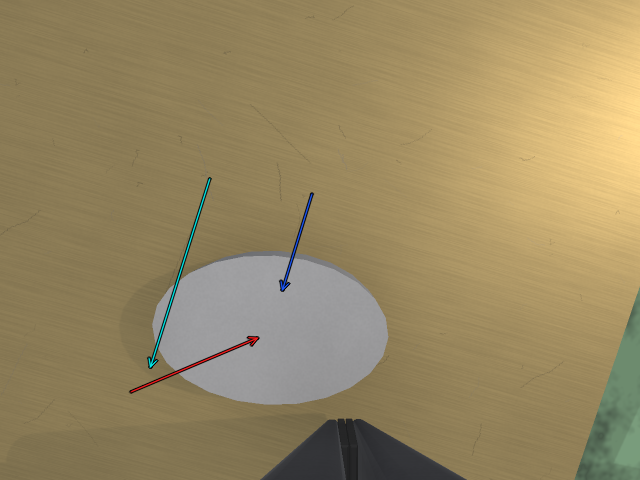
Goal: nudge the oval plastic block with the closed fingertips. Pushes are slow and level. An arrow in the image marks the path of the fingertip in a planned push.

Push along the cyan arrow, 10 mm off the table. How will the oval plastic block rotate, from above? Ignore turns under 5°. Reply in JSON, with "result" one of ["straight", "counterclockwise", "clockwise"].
{"result": "counterclockwise"}
